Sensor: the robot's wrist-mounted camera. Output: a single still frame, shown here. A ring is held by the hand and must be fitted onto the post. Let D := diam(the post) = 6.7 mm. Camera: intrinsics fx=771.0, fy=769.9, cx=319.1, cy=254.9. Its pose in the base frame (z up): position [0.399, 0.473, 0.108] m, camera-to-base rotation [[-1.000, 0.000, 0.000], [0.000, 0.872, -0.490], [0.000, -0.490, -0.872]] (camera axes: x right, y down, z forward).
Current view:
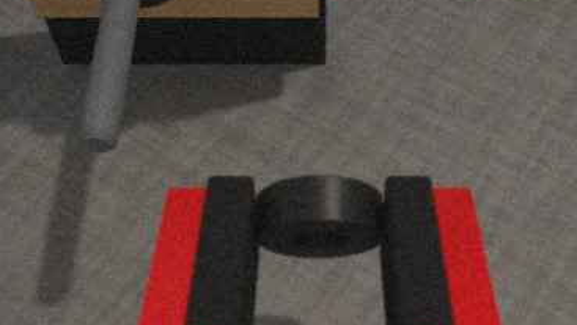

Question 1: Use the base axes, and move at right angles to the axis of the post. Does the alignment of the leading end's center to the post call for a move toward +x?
Yes
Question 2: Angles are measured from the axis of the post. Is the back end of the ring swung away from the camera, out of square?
Yes
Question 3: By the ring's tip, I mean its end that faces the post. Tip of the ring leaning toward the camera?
Yes
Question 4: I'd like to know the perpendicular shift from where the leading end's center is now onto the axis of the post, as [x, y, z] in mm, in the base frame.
[38.2, 0.0, 4.5]
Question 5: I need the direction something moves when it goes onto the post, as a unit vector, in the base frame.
[0.00, -1.00, 0.00]
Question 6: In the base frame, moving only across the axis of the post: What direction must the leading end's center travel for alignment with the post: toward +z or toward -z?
+z
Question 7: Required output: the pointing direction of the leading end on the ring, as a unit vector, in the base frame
[0.01, -0.98, 0.22]
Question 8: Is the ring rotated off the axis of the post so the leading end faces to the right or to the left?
Left
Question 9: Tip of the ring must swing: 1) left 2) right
2
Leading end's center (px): (319, 198)
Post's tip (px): (96, 145)
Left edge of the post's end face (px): (83, 144)
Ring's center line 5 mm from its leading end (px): (319, 226)
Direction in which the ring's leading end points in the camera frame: [-0.01, -0.96, 0.29]
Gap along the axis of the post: 0.0079 m
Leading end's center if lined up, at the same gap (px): (90, 183)
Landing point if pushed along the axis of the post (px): (319, 161)
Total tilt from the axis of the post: 12.8°
